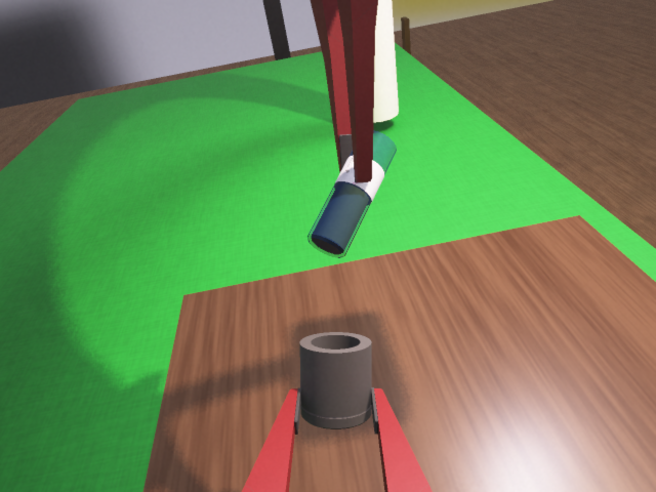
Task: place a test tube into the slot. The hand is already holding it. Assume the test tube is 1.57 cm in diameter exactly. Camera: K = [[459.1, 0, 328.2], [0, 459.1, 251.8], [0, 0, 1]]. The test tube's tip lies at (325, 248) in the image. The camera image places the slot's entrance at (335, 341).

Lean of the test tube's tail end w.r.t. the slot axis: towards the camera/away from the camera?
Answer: Away
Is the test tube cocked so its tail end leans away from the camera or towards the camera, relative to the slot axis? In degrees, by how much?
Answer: 24° away
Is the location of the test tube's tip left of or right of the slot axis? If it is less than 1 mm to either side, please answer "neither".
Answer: Left
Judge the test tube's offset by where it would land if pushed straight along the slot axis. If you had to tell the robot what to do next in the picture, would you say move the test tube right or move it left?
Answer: I'd say move it right.
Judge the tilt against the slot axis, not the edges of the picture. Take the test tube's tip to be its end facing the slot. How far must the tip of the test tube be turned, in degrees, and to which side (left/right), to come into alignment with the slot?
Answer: 26 degrees, right
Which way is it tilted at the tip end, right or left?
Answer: left
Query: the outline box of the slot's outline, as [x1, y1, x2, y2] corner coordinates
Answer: [310, 335, 360, 349]
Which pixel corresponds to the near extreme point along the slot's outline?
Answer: (335, 349)
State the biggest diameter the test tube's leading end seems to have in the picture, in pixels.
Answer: 39
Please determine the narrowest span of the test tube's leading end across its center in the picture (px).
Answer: 11
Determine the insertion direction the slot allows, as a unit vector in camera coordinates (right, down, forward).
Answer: [0.01, 1.00, 0.10]
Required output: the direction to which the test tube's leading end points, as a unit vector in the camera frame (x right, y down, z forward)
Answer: [-0.43, 0.86, -0.29]
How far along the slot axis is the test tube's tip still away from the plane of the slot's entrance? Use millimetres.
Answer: 34.8 mm
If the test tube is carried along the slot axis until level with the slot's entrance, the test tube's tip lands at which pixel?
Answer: (326, 341)
